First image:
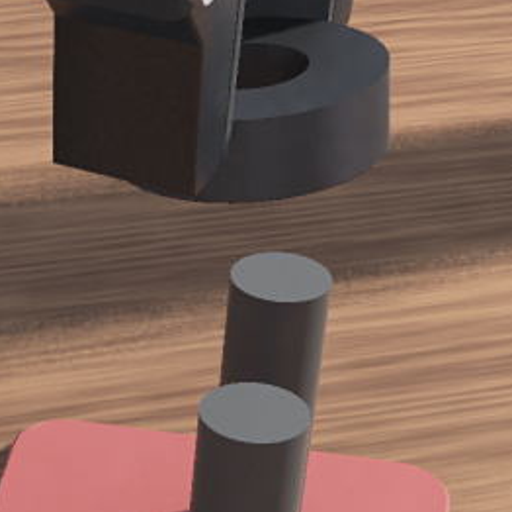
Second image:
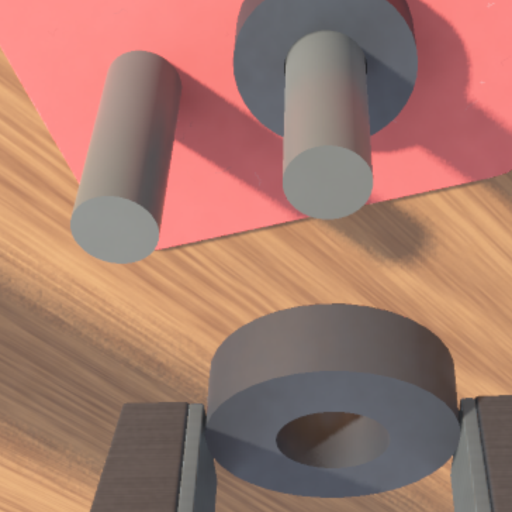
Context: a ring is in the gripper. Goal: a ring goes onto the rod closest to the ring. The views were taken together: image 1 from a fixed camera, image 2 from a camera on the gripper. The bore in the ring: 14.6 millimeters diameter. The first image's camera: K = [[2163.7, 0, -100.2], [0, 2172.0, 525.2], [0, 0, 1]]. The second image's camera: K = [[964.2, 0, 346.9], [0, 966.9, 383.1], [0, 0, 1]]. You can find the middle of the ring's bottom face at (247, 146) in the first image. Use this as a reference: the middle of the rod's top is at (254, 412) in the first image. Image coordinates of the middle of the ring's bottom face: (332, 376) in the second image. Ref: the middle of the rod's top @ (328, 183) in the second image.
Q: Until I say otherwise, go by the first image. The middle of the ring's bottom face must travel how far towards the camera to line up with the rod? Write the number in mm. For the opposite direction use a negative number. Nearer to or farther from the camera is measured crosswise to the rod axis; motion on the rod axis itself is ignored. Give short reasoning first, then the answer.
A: The first image: leading end at (247, 146), rod at (254, 412)
The second image: leading end at (332, 376), rod at (328, 183)
Let g be the gap along the axis, d the offset away from the first image's camera, and s the offset to the right in the first image
s ≈ -4.2 mm
In the first image it looks 30.4 mm out along the axis: 0.84 g + 0.54 d = 30.4
In the second image it looks 0.1 mm across the axis (right is positive): -0.96 d - 0.29 s = 0.1
Solving: g = 35.4 mm, d = 1.2 mm
Answer: 1.2

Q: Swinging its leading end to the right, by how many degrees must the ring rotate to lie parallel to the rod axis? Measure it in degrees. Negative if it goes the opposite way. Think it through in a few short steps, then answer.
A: Leading end at (247, 146)
10 mm back along its center line: (244, 64)
If it were straight, that would be at (255, 66)
The difference has a component of 11.4 px to the left
At about 8.88 px/mm, that's 11.4 / 8.88 = 1.3 mm
Its back end leans asin(1.3 / 10) = 7° that way, so its leading end points to the right
Answer: -7

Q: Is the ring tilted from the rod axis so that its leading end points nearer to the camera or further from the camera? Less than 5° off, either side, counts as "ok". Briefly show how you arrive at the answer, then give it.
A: If it were straight, the ring would be seen about 64° from end-on
It's seen about 67° from end-on
Its back end leans 67 - 64 = 3° further from the camera, so its leading end points nearer to the camera
Answer: ok
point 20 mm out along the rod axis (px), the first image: (270, 271)
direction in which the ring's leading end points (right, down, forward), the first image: [0.12, 0.84, 0.52]
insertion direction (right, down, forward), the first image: [0.00, 0.81, 0.59]
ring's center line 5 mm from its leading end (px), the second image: (332, 409)
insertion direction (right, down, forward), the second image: [-0.03, -0.76, 0.65]
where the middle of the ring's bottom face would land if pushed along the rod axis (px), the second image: (329, 206)
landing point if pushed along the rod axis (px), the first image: (221, 403)

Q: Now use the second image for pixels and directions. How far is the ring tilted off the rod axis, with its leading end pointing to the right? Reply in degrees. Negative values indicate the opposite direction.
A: 1
